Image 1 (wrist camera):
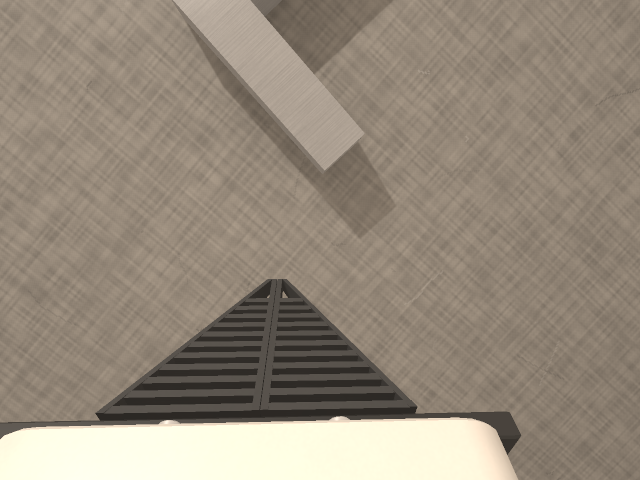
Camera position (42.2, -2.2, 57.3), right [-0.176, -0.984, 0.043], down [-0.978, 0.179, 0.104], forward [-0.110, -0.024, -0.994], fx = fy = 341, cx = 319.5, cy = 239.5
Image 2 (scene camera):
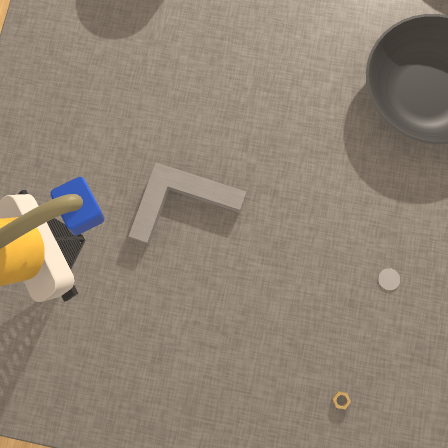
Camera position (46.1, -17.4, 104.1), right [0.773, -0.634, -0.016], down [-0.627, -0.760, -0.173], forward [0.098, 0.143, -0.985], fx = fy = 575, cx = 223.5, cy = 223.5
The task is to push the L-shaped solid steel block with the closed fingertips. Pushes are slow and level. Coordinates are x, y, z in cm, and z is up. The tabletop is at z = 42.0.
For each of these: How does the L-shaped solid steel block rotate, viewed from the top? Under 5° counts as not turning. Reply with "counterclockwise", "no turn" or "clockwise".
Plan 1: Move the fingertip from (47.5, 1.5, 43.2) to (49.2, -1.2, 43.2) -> no turn
